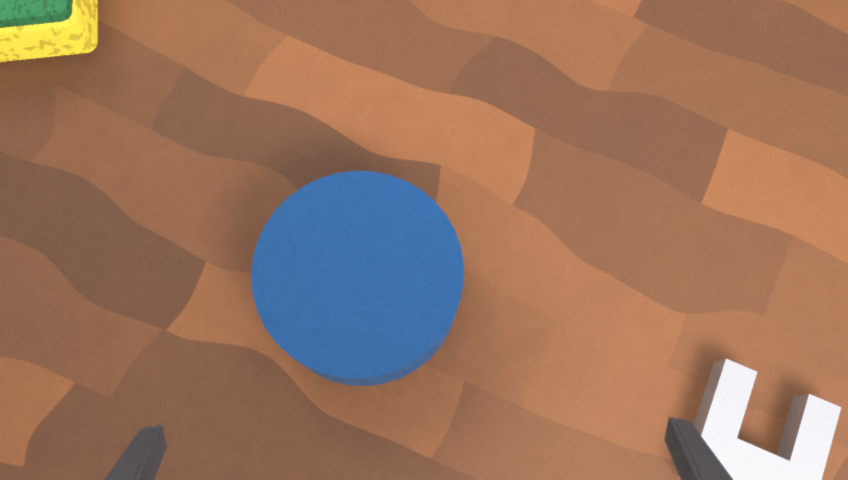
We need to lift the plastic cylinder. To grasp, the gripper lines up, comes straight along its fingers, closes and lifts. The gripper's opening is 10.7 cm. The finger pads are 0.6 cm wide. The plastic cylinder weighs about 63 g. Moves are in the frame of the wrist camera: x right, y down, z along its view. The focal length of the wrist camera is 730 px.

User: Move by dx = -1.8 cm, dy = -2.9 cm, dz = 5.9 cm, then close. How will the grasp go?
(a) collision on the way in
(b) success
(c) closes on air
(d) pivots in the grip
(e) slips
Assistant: b

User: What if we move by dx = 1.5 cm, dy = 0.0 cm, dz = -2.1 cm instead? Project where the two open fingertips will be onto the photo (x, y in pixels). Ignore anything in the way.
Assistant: (204, 466) and (784, 457)

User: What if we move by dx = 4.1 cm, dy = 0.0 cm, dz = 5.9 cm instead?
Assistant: (376, 381) and (739, 376)

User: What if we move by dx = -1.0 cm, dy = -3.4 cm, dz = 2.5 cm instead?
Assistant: (161, 270) and (592, 265)

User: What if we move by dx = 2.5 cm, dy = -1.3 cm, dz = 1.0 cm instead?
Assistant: (292, 364) and (761, 358)

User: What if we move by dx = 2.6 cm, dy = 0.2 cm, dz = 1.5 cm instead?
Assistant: (298, 427) and (755, 420)

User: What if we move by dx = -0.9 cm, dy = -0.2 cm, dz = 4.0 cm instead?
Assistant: (185, 388) and (584, 383)
